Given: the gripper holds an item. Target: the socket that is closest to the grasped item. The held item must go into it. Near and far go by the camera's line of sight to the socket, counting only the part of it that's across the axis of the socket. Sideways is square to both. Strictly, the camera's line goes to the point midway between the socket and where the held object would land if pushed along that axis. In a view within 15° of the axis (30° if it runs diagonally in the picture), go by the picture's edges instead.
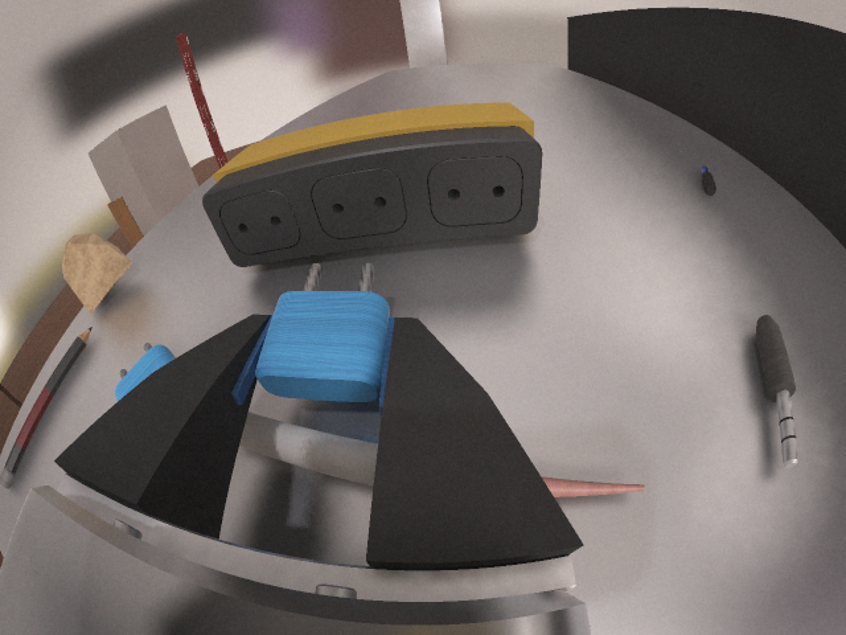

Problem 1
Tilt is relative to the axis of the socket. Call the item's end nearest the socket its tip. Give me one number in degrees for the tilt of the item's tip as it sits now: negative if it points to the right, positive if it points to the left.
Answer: +2°

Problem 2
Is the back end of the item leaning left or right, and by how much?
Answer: Right, 2°

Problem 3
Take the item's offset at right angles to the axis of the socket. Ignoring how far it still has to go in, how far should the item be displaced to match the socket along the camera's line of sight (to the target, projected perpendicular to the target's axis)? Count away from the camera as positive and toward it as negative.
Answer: -4.7 mm

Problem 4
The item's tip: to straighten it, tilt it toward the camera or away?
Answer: Away, by 4°.

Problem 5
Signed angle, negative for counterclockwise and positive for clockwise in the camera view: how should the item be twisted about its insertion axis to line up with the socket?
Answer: -9°

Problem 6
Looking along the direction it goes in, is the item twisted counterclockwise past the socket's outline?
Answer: No.

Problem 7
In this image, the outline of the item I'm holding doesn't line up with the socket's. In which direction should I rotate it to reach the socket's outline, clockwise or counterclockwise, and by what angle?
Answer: Counterclockwise, 9°.
